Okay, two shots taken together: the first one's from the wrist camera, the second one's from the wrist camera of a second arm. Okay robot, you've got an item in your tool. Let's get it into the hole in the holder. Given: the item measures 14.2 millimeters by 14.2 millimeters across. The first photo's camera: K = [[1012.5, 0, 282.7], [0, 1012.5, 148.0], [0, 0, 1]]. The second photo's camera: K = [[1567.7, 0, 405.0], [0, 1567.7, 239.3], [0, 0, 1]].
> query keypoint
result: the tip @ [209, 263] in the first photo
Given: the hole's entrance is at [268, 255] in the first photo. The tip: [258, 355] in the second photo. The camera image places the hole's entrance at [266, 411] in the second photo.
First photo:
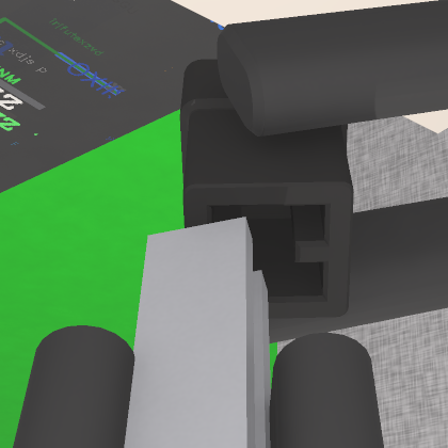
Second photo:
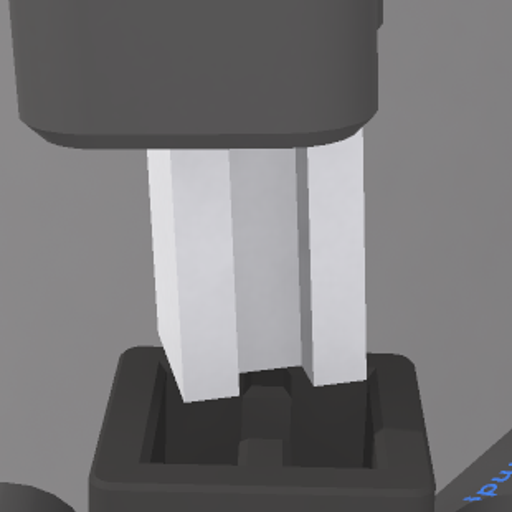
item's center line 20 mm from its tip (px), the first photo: [204, 364]
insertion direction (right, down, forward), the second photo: [-0.06, 0.94, 0.33]
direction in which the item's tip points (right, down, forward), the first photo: [-0.03, -0.55, 0.83]
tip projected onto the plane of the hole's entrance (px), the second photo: [258, 364]
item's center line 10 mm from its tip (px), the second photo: [254, 238]
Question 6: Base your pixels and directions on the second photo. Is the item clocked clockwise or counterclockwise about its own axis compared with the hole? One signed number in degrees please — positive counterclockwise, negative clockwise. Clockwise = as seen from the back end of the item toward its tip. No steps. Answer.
12
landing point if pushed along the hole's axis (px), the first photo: [209, 260]
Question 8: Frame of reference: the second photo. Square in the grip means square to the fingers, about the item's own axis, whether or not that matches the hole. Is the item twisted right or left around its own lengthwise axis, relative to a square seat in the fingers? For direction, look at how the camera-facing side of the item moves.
right
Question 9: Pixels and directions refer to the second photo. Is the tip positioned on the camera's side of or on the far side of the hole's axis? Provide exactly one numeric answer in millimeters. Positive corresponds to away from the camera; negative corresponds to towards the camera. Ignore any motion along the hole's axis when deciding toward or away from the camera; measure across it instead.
8.7
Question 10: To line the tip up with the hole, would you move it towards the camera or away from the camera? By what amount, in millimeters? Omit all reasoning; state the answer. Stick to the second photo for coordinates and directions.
8.7 mm towards
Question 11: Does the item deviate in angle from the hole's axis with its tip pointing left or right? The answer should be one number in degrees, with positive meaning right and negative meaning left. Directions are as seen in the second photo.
4
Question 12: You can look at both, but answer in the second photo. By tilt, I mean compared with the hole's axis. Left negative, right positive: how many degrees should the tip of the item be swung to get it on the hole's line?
-4°
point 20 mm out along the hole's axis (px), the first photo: [273, 346]
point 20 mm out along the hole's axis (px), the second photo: [275, 158]
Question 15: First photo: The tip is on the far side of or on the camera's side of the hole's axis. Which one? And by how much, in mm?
0.9 mm to the far side
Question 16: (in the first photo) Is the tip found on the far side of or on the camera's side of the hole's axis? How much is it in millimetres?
0.9 mm to the far side
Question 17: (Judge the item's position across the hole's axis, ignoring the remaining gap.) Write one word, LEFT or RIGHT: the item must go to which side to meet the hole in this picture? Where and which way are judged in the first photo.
RIGHT
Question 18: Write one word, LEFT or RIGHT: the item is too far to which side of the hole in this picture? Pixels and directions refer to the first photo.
LEFT
